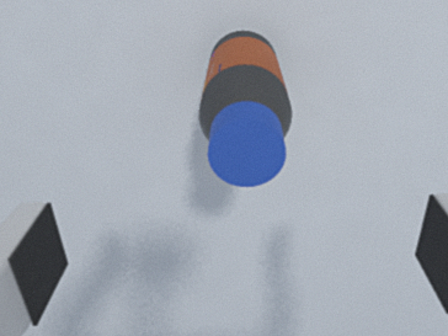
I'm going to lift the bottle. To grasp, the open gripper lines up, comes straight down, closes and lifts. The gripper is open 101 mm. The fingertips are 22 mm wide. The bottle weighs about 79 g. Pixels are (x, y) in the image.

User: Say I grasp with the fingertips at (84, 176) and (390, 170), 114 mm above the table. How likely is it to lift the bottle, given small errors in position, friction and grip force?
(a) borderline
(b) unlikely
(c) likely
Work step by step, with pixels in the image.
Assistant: Way in: clear.
Between the pads: nothing. They close 11 mm short of it.
Answer: b
